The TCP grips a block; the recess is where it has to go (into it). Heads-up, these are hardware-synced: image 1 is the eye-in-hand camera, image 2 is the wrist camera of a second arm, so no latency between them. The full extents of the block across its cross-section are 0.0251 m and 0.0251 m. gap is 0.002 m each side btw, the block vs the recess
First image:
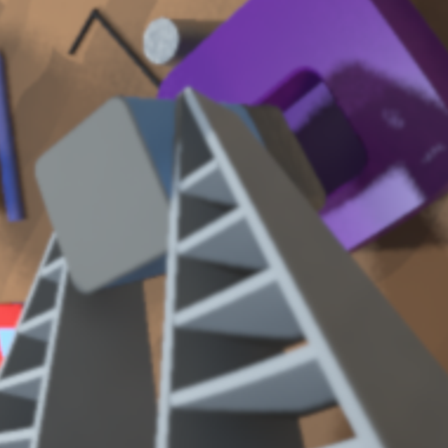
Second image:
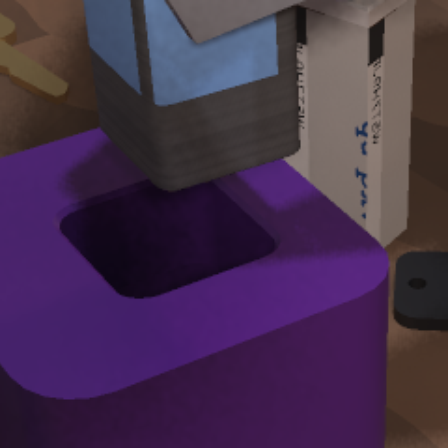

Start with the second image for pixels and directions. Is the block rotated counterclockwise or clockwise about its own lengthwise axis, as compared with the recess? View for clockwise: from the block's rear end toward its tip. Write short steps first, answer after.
Across its tip, its midline runs from (130, 159) to (266, 118)
Matched to the recess, that would run from (132, 160) to (264, 117)
So it's rolled about 2° clockwise
So: clockwise
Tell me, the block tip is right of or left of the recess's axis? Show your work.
Tip at (199, 138), recess at (166, 229)
Gap along the axis ≈ 16.8 mm
Pushed straight in, it lands at (206, 228)
Its miss has a component of 40.1 px right
Scale that way ≈ 6.03 px/mm
Offset = 40.1 / 6.03 = 6.7 mm
So: right
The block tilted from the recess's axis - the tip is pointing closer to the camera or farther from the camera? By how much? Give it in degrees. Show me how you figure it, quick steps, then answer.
Tip at (199, 138)
10 mm back along its center line: (194, 80)
If it were straight, that would be at (195, 80)
The difference has a component of 0.6 px farther from the camera
At about 3.24 px/mm, that's 0.6 / 3.24 = 0.2 mm
Its rear end leans asin(0.2 / 10) = 1° that way, so its tip points closer to the camera
So: 1° closer
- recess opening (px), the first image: (293, 146)
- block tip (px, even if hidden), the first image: (258, 180)
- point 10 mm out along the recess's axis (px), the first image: (272, 148)
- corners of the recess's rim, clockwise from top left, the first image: (225, 129), (308, 61), (372, 164), (277, 227)
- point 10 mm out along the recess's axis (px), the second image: (161, 177)
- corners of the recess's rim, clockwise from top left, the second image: (48, 214), (199, 165), (286, 245), (129, 302)
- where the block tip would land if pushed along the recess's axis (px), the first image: (296, 174)
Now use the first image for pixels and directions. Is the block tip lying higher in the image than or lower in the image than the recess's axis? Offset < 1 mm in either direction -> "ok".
lower
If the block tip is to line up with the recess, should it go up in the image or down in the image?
up
